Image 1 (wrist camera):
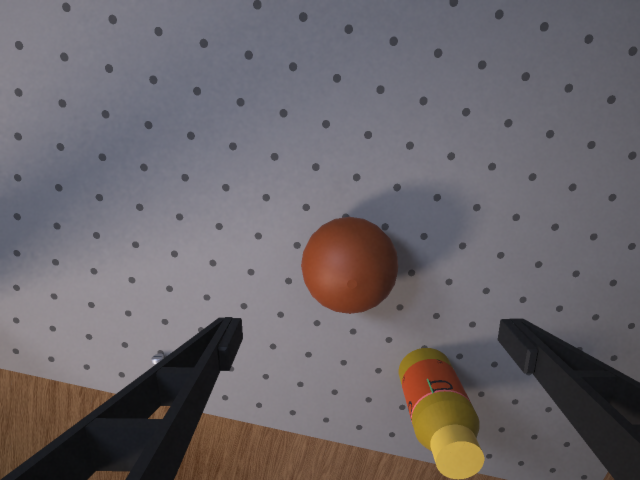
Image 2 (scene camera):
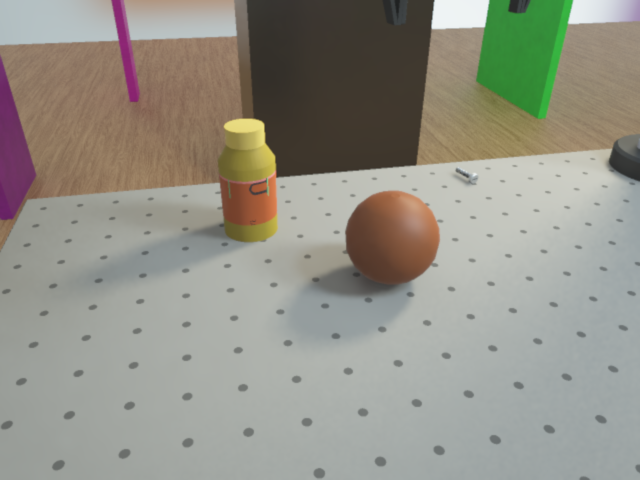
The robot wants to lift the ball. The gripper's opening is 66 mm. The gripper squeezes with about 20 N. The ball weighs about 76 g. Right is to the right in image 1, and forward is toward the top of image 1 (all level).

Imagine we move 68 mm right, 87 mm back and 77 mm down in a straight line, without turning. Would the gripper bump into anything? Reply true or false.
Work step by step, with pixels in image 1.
Path of the gripper's tip: (369, 328) to (480, 403)
Height above the table: 173 mm to 96 mm
Nothing is in the way.
Answer: false
